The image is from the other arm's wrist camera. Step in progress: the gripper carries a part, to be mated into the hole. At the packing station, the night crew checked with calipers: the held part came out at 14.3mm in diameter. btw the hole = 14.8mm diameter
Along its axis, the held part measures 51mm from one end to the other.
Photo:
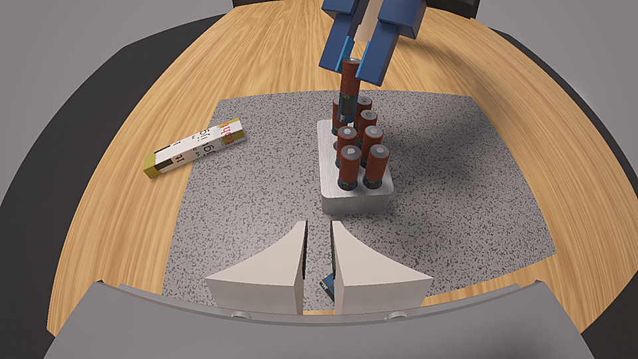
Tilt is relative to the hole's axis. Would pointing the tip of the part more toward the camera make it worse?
Yes

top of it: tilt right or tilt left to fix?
left

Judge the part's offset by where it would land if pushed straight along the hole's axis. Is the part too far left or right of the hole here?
right

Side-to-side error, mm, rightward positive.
1.6 mm

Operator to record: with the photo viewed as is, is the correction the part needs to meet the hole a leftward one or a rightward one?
Leftward

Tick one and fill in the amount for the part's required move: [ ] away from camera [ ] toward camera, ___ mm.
Toward camera, 2.7 mm
